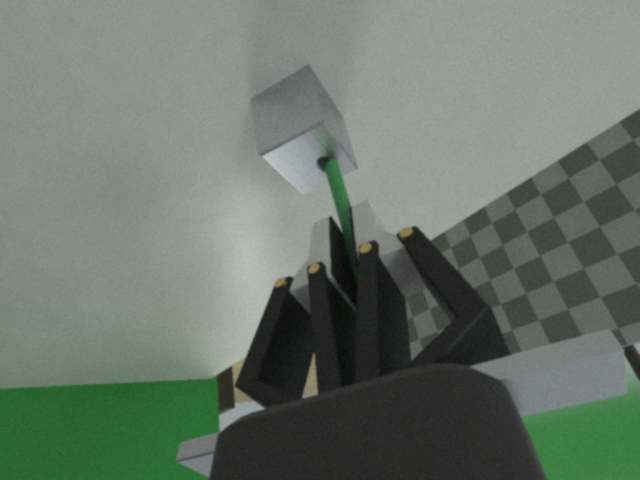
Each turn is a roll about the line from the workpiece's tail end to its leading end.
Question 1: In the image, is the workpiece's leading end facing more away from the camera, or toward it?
away
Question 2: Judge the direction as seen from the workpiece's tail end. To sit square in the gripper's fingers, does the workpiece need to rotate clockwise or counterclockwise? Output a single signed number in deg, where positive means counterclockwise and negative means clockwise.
24
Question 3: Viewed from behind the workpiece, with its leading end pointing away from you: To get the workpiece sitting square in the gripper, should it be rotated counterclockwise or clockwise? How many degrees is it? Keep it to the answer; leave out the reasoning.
counterclockwise, 24 degrees
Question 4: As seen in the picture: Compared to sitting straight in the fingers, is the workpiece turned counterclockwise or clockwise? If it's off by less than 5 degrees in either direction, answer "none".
clockwise
